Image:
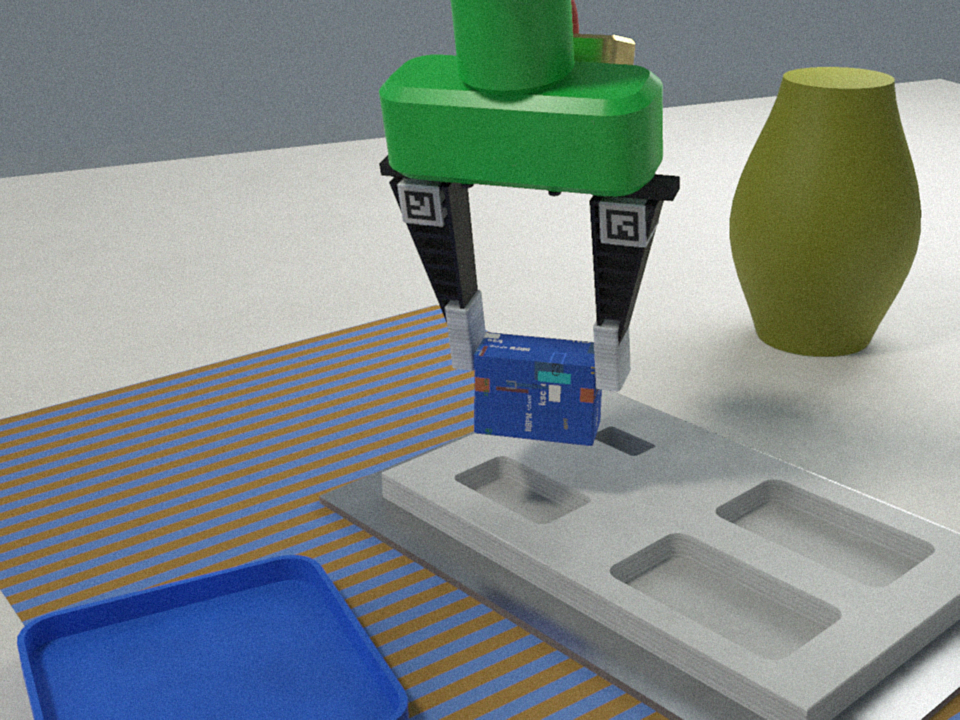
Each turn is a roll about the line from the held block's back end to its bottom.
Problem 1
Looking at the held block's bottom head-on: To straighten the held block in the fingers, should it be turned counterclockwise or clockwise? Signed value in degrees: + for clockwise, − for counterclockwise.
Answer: -9
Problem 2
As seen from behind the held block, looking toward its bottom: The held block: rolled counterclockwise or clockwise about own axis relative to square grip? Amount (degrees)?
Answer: 9° counterclockwise
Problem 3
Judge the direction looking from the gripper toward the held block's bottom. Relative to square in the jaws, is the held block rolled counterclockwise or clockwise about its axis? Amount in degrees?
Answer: 9° counterclockwise
